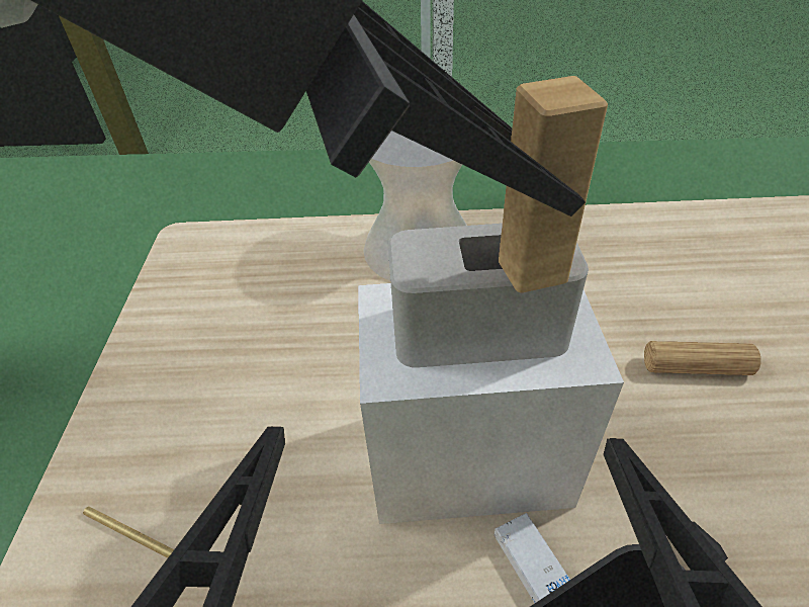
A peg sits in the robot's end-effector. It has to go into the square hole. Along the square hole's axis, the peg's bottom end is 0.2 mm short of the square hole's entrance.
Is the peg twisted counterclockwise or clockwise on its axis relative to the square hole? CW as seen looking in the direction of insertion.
counterclockwise
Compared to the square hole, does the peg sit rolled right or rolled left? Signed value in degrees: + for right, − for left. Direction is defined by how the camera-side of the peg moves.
+11
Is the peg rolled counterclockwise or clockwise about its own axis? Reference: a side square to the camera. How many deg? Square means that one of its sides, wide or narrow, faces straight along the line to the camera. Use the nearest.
counterclockwise, 30 deg
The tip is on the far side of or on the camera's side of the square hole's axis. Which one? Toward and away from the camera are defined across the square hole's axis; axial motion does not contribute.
camera's side
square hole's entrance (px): [487, 252]
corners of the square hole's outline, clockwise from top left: [457, 237], [508, 234], [519, 267], [465, 271]
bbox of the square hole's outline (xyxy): [457, 234, 519, 271]
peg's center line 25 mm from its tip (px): [540, 218]
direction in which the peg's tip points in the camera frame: [0.04, 0.71, 0.70]
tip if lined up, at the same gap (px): [487, 251]
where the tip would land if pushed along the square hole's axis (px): [532, 272]
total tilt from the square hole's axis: 0 deg
